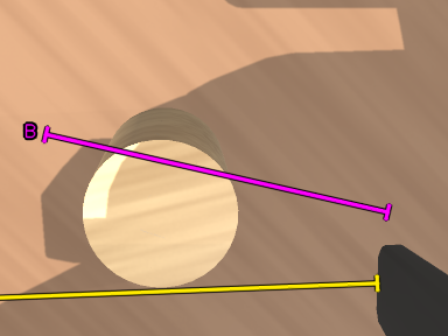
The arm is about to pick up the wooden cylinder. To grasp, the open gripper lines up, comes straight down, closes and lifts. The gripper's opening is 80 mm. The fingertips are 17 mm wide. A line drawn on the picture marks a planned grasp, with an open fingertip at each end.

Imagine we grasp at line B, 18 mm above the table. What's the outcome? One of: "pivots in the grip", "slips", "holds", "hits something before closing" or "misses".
holds
